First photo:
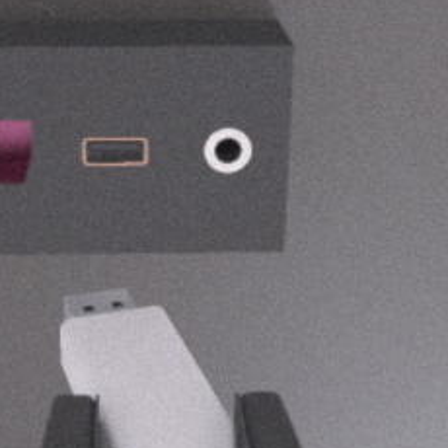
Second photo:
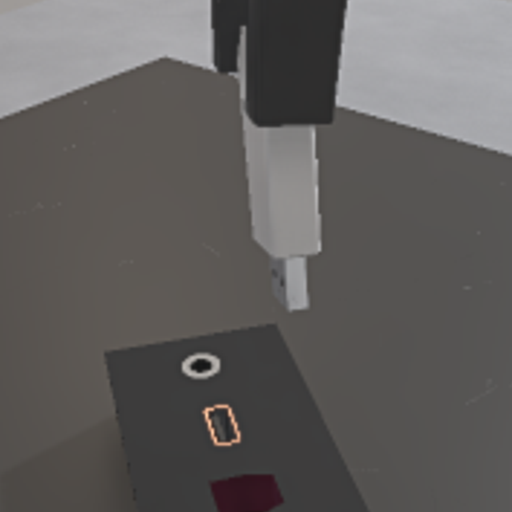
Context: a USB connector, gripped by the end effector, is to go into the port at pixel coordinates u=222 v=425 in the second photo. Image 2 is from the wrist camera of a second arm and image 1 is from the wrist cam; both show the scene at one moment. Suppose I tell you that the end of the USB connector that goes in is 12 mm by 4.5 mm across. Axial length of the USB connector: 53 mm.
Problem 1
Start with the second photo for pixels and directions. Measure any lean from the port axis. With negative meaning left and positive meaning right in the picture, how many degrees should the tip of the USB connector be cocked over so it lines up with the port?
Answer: -3°

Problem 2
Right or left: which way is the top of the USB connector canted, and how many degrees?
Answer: Left, 3 degrees

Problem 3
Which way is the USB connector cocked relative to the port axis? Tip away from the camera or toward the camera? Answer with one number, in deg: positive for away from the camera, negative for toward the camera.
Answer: -15

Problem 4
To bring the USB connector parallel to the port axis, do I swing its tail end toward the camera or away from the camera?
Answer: toward
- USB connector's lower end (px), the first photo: (95, 302)
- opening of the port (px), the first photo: (115, 151)
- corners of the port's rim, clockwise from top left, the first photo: (85, 140), (145, 139), (145, 162), (85, 163)
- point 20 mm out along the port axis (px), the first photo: (116, 189)
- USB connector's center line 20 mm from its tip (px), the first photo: (124, 360)
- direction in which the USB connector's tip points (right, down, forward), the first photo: [-0.28, -0.30, 0.91]
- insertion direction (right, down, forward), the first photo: [-0.03, -0.30, 0.95]
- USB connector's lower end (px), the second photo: (290, 301)
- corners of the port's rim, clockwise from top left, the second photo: (205, 410), (226, 406), (239, 440), (217, 444)
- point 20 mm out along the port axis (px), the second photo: (216, 359)
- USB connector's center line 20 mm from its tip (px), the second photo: (283, 207)
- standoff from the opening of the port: 35.2 mm
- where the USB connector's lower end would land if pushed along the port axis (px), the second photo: (291, 422)
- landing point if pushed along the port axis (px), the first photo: (96, 221)
